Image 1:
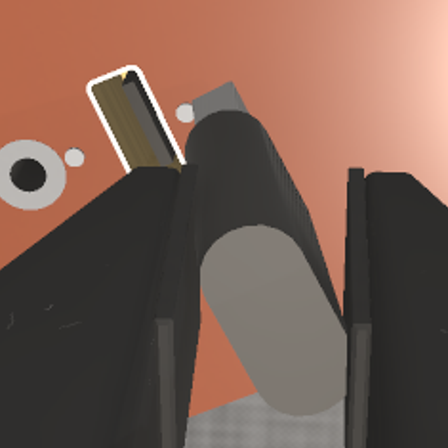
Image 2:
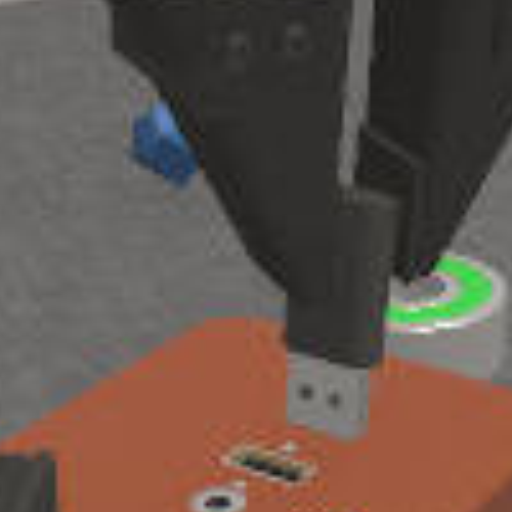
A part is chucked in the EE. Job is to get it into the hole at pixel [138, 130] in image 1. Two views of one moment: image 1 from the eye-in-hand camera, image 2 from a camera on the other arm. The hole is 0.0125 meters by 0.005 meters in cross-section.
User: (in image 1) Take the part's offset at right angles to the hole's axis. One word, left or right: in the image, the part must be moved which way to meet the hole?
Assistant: left
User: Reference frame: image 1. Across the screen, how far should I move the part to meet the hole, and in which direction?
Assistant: 9.9 mm to the left
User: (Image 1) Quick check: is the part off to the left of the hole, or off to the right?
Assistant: It's off to the right.
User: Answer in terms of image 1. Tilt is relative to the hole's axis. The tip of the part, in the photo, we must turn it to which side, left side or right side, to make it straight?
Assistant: right
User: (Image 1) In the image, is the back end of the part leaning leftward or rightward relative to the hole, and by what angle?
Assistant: Rightward, 7°
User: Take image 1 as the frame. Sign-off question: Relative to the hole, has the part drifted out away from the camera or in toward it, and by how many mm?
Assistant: In toward the camera, 2.7 mm
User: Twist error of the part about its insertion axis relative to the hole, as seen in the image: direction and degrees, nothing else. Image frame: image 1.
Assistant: counterclockwise 3°
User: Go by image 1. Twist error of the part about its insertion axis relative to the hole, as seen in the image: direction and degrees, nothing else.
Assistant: counterclockwise 3°
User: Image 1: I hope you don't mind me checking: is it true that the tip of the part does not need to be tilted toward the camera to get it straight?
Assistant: No
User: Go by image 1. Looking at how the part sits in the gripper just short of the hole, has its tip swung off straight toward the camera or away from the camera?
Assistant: Its tip has swung 4° away from the camera.
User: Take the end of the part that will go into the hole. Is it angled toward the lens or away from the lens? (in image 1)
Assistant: Away from the lens
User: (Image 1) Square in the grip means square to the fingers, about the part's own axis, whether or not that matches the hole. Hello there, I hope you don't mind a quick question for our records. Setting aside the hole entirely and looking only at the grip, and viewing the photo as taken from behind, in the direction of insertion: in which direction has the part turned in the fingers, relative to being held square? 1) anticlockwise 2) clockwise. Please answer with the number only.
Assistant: 1
